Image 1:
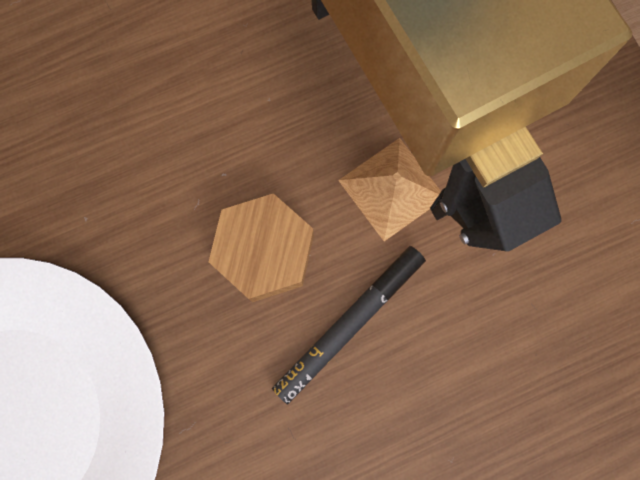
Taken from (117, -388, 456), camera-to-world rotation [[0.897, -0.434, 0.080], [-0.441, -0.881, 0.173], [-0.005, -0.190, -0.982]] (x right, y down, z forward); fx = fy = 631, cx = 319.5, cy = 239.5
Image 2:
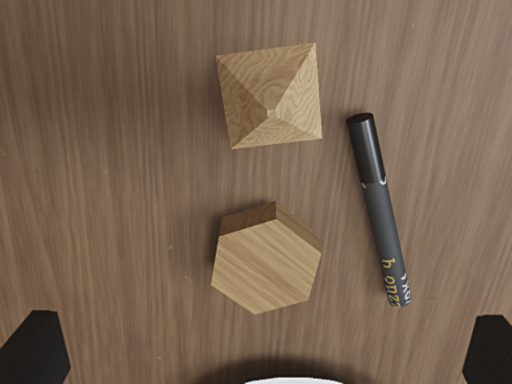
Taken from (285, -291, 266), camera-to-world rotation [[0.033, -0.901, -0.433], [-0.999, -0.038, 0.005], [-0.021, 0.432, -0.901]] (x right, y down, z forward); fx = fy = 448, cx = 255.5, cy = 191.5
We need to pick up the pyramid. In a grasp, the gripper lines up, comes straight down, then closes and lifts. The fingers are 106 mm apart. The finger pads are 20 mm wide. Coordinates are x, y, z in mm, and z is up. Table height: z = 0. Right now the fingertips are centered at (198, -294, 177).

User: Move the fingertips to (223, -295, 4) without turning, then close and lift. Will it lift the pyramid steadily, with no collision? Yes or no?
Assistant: No
